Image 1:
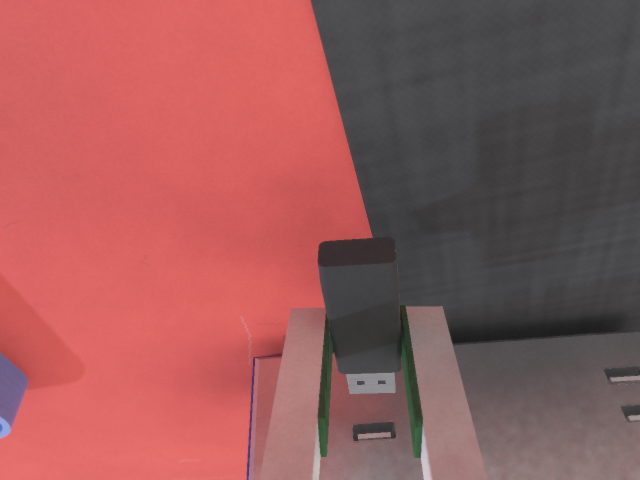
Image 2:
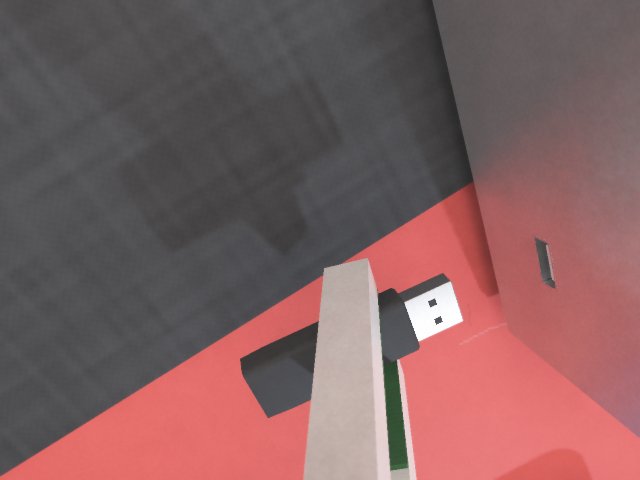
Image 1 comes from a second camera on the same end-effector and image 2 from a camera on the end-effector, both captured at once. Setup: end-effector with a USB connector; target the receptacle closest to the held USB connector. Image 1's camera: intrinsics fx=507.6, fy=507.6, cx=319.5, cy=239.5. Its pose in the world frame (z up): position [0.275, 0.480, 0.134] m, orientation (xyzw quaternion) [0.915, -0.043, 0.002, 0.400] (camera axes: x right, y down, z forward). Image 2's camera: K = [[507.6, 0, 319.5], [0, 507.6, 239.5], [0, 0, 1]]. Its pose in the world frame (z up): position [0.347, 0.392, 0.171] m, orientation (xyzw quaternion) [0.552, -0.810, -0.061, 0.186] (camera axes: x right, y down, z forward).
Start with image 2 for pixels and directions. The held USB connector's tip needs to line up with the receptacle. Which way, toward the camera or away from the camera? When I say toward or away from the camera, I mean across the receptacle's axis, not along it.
toward
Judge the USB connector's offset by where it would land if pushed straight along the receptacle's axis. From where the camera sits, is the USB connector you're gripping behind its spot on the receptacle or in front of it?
Behind
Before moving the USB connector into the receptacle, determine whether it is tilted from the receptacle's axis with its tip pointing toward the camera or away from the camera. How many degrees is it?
4° toward
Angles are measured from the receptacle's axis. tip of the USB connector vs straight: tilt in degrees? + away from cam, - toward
-4°
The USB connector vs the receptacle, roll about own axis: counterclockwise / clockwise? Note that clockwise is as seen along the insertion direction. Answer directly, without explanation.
clockwise
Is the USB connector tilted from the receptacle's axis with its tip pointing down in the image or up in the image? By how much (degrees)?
1° up
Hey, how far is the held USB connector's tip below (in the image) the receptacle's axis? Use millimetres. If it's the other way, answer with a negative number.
-1.6
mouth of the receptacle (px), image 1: [373, 431]
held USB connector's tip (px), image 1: [372, 386]
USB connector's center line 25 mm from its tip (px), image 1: [365, 330]
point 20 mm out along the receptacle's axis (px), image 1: [374, 400]
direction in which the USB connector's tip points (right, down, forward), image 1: [0.13, 0.71, 0.69]
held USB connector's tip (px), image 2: [453, 296]
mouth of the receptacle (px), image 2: [545, 263]
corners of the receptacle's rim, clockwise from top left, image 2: [534, 237], [547, 243], [556, 289], [542, 281]
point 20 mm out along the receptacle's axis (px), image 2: [469, 297]
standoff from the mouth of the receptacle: 22.5 mm
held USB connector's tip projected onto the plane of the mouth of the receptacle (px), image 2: [537, 259]
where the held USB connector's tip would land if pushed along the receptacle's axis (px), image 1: [372, 421]
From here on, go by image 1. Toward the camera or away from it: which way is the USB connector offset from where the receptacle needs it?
Away
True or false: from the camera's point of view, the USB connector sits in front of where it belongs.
False
